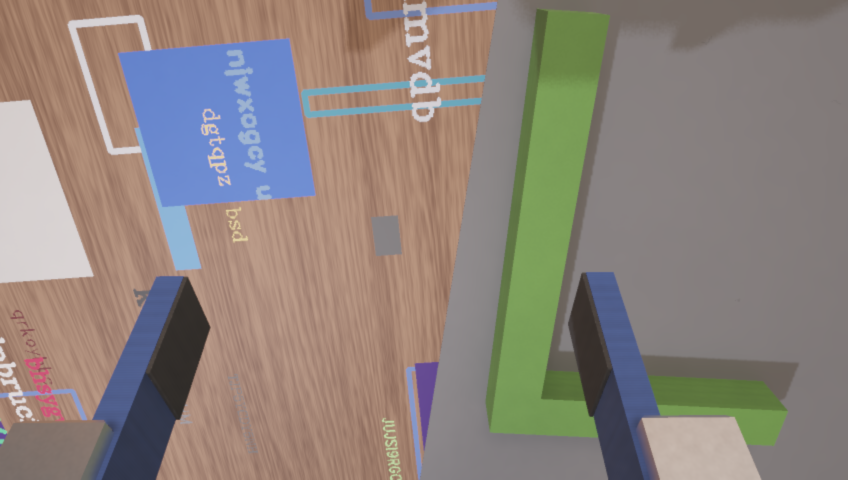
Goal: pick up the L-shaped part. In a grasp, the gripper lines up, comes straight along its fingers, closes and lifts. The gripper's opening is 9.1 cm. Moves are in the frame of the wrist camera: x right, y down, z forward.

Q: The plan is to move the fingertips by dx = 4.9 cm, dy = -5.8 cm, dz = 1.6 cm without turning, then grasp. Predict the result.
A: The fingers miss it, and close on air.

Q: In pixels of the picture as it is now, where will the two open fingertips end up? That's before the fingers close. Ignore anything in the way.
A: [404, 83] and [740, 79]
